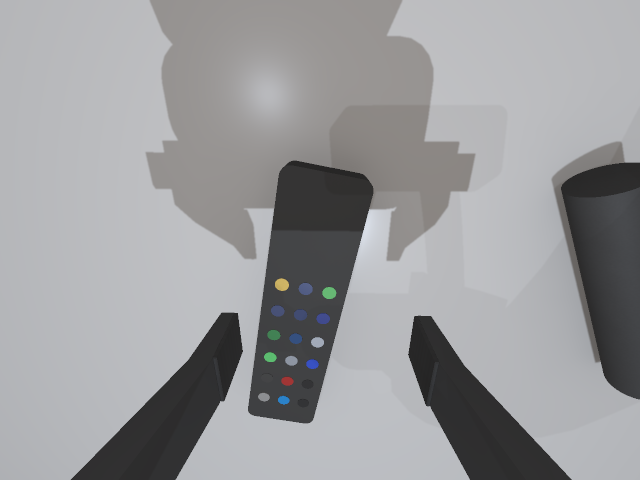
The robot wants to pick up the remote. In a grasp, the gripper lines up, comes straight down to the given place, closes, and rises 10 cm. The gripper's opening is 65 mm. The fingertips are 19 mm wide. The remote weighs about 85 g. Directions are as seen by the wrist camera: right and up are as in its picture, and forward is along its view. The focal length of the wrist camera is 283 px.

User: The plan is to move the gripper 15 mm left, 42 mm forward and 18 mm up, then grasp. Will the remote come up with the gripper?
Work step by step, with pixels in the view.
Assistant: Open fingertips: (235, 272) and (357, 274)
Their height above the table: 6 mm
Way in: clear.
The fingers overlap it by 11 mm from their tips.
Width at the pads: 43 mm
Once gripped, the pads press on it about 5° from head-on.
Weight: about 85 g
Center of mass: (300, 311), 23 mm horizontally from the middle of where it's gripped
The pads can hold that.
Answer: Yes.
